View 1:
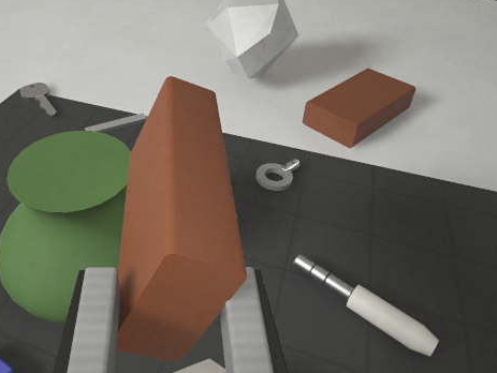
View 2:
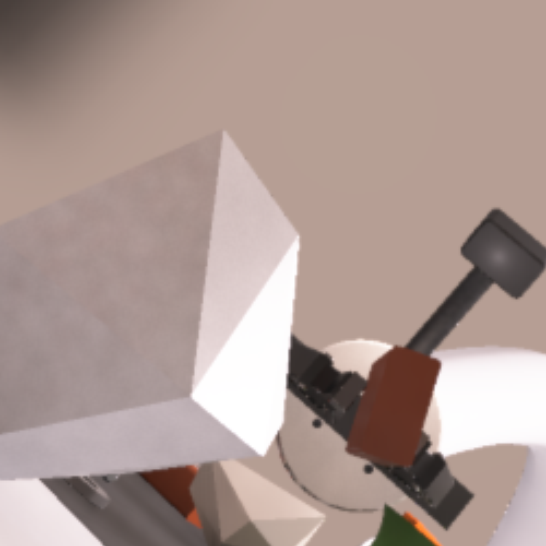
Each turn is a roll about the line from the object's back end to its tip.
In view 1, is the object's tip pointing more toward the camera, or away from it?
Away
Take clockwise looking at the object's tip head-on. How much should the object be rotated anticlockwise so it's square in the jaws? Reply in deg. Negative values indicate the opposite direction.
-23
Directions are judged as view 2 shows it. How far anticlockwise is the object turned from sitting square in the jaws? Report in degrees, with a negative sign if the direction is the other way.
+23
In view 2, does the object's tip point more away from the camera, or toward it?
Toward
